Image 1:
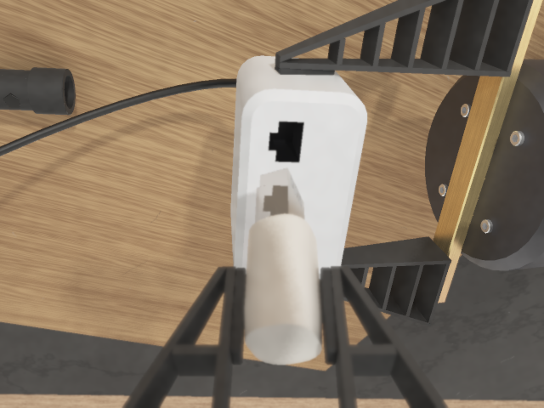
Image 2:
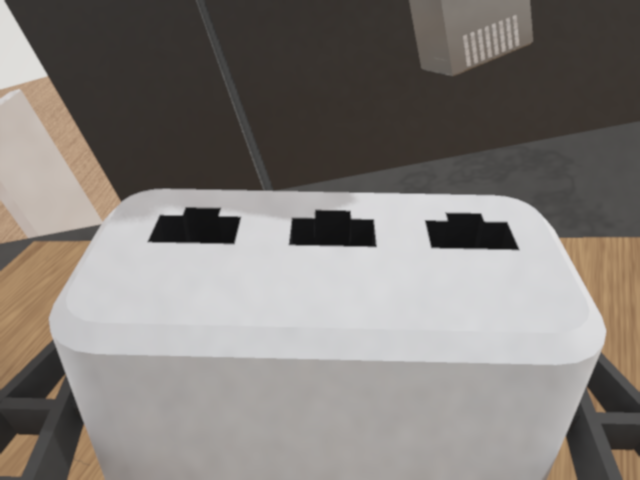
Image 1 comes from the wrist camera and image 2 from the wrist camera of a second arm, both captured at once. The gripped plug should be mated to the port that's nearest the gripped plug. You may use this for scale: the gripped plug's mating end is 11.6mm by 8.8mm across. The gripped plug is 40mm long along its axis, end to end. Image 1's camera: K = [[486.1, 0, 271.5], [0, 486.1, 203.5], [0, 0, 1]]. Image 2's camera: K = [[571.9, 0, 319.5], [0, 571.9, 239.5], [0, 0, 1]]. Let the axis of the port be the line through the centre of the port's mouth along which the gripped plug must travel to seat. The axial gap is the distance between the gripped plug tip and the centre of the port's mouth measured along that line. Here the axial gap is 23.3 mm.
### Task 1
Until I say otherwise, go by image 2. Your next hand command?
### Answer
Swing the gripped plug's tail end 17° right, pivoting on its leading end. Turn it 26° clockwise, as seen from its tail end. Shift the gripped plug 3.3 mm right and 3.7 mm to the near side. Then guide it straight in.
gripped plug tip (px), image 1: (282, 188)
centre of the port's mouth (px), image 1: (289, 142)
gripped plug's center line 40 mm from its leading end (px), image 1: (283, 345)
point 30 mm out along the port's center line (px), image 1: (307, 194)
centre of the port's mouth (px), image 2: (470, 234)
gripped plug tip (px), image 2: (476, 57)
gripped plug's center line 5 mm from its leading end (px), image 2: (470, 15)
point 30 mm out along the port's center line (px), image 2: (515, 9)
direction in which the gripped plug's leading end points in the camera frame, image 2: [0.26, 0.83, 0.49]
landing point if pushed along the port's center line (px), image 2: (449, 216)
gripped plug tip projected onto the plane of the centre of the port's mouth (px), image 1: (272, 149)

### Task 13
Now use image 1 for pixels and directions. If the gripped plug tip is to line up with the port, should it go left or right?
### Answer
right

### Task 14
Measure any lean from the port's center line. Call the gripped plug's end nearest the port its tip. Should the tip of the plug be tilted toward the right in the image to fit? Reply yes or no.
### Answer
no

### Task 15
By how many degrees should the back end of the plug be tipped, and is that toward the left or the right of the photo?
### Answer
10°, toward the right.
